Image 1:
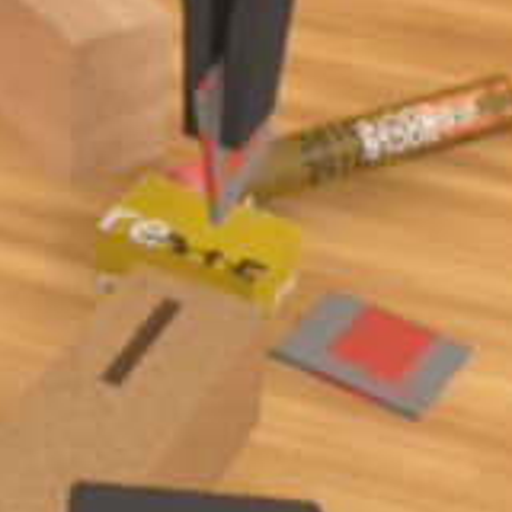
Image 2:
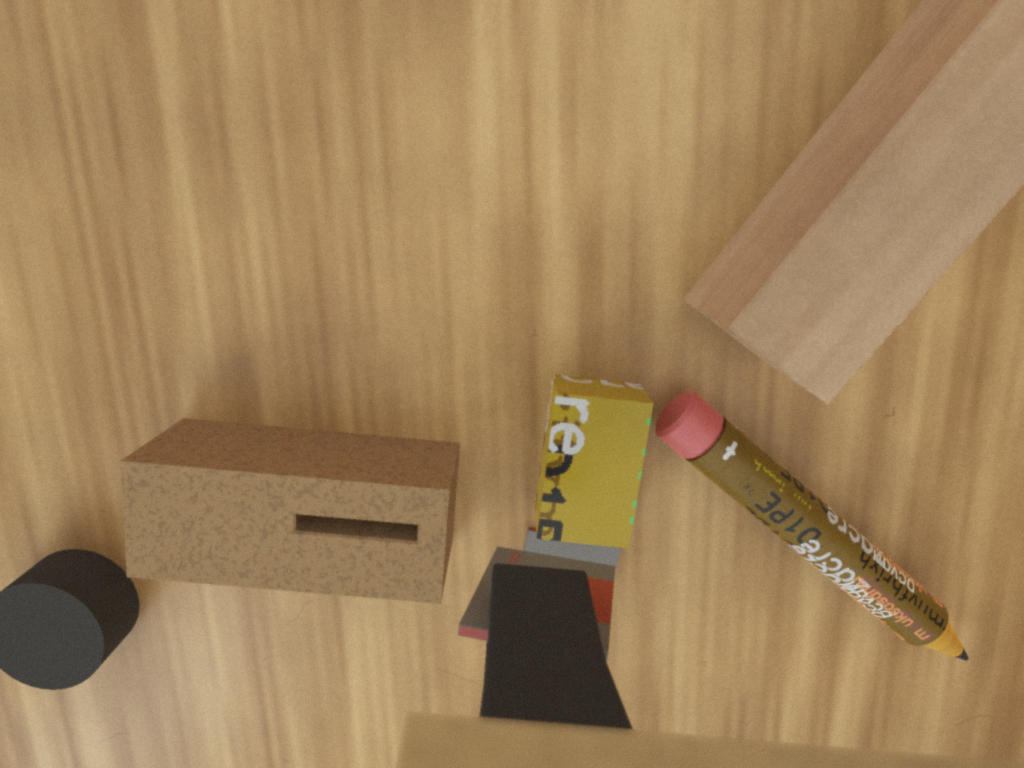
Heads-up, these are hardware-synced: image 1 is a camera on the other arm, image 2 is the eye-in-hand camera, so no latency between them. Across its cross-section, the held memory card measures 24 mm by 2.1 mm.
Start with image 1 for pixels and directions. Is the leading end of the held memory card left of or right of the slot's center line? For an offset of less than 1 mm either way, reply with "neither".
Right

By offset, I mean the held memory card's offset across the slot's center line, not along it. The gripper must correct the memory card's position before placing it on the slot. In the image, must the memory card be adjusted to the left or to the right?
To the left

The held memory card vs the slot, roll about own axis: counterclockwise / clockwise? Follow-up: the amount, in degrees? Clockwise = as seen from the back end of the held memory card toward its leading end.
0 deg

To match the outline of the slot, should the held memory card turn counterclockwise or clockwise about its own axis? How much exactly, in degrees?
0 deg

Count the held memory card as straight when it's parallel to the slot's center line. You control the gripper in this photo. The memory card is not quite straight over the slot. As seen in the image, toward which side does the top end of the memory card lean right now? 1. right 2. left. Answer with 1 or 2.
2

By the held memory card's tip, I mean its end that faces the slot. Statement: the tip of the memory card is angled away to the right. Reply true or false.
true

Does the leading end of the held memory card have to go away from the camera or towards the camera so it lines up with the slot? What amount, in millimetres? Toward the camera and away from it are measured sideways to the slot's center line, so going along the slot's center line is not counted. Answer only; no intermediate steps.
Towards, 38.5 mm

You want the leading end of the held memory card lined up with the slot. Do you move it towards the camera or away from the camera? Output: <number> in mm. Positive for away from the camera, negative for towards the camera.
-38.5

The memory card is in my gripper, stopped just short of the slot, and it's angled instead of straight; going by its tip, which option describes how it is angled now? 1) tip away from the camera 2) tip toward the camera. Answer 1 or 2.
1

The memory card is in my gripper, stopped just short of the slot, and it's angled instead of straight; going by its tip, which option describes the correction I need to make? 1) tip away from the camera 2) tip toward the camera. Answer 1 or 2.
2

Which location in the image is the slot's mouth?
(142, 338)

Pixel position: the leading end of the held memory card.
(241, 183)

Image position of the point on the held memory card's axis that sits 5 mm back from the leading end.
(239, 164)

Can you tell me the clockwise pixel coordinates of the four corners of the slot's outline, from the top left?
(165, 294), (184, 301), (117, 385), (97, 377)

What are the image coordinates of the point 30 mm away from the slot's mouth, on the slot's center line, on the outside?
(149, 199)

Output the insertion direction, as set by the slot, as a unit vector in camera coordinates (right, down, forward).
[-0.02, 0.79, 0.62]

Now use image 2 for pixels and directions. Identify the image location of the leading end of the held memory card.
(555, 560)

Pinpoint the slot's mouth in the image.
(356, 528)

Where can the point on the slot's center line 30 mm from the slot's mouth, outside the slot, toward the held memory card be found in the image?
(317, 610)

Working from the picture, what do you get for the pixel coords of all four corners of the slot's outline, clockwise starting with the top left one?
(295, 515), (417, 525), (416, 542), (295, 531)

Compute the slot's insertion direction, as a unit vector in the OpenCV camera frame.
[0.01, -0.26, 0.97]

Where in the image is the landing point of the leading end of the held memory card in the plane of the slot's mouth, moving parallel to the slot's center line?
(553, 543)

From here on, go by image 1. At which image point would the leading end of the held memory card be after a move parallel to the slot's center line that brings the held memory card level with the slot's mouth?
(238, 213)

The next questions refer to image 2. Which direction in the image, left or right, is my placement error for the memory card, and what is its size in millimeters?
Right, 41.4 mm

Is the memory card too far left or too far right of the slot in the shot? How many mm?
Right, 41.4 mm
